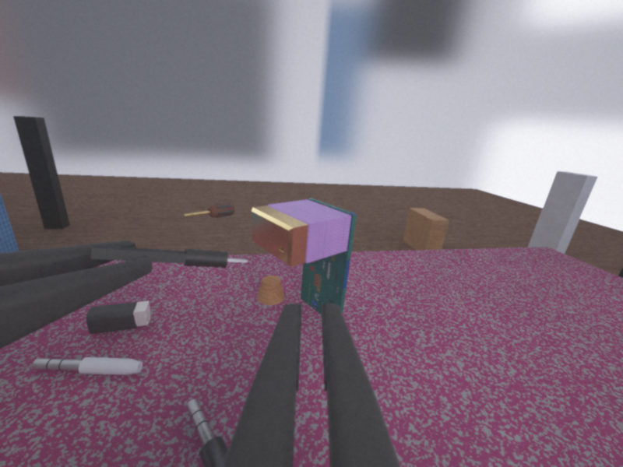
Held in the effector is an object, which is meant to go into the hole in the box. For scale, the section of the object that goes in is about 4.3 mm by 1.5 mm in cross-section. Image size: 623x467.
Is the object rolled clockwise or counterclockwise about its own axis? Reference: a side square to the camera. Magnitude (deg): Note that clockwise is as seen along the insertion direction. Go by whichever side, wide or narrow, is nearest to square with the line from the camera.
Can't tell exactly from this view: probably between 35° clockwise and 29° counterclockwise. I'd look again from closer, or from another side.

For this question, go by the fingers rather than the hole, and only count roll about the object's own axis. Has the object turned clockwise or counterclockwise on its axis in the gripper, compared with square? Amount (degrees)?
Hard to tell from this view: probably between 2° clockwise and 62° counterclockwise. A closer look or another angle would help.

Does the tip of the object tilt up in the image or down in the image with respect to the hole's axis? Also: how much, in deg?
down, 18°

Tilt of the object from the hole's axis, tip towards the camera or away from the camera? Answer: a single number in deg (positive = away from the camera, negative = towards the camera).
-8

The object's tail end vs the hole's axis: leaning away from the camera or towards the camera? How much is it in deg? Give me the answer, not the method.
away, 8°

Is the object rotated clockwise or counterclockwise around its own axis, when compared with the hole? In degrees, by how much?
Hard to tell from this view: probably between 38° clockwise and 26° counterclockwise. A closer look or another angle would help.

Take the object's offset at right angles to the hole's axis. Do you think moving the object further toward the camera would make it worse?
Yes

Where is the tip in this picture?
(247,260)

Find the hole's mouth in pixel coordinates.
(281,249)

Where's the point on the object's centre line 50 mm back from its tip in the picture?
(150,255)

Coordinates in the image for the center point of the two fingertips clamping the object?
(141,254)

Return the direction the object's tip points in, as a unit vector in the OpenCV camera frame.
[0.87, 0.11, 0.47]

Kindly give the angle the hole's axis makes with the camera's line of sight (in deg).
58°
